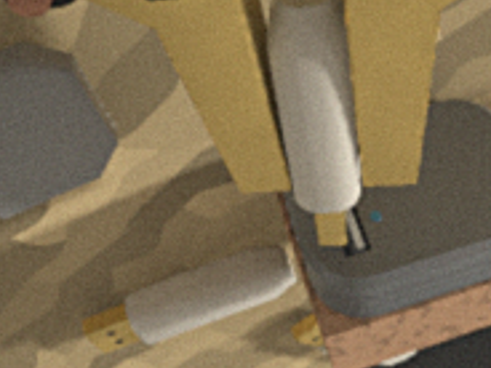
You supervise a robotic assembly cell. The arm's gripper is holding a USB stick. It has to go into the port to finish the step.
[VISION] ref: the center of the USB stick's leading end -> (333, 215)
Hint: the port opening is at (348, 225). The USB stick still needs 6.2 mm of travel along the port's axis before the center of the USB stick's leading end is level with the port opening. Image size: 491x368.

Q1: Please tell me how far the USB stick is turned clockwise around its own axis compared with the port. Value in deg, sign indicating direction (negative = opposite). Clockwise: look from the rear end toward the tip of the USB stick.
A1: +17

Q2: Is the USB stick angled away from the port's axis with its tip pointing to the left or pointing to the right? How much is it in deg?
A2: Left, 1°

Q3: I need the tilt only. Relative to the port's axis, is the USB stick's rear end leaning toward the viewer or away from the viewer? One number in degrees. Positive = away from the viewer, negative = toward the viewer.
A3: 0
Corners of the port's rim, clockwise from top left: (325, 202), (350, 194), (371, 249), (345, 257)
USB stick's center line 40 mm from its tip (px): (313, 49)
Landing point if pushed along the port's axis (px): (336, 233)
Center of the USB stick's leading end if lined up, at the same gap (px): (345, 206)
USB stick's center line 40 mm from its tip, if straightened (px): (307, 51)
